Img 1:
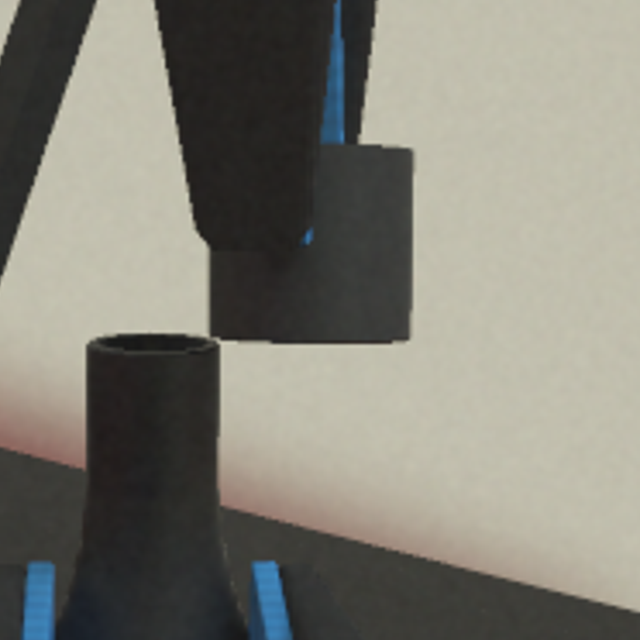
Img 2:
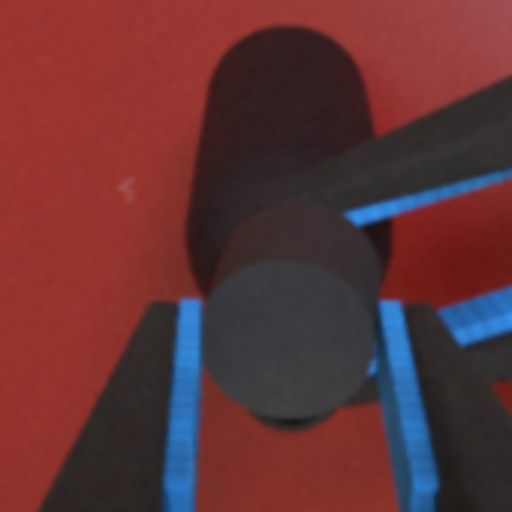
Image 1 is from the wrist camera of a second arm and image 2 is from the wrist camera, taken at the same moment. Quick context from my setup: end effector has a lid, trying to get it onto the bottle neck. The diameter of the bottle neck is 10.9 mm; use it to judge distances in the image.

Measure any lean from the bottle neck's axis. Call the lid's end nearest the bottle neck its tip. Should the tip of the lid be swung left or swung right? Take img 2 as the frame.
It should be swung left.
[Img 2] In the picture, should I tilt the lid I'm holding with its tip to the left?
Yes
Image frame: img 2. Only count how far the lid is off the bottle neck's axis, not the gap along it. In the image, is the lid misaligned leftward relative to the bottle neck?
No
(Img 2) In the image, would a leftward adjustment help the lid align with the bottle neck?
Yes
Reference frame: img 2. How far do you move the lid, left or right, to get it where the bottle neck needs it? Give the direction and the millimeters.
1.2 mm left
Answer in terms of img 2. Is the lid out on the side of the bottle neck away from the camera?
No
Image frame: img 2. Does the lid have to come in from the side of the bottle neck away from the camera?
No
